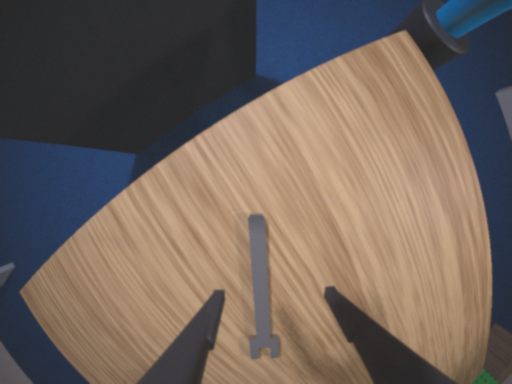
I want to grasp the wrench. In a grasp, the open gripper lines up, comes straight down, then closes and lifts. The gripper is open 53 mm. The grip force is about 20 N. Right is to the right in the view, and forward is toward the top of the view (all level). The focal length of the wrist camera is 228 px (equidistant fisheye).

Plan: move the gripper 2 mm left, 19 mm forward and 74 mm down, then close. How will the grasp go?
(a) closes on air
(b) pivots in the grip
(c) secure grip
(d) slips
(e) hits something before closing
a

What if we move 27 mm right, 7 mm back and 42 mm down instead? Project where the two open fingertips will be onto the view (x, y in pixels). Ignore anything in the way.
[270, 273] and [341, 269]

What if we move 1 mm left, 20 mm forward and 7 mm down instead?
[223, 256] and [322, 254]
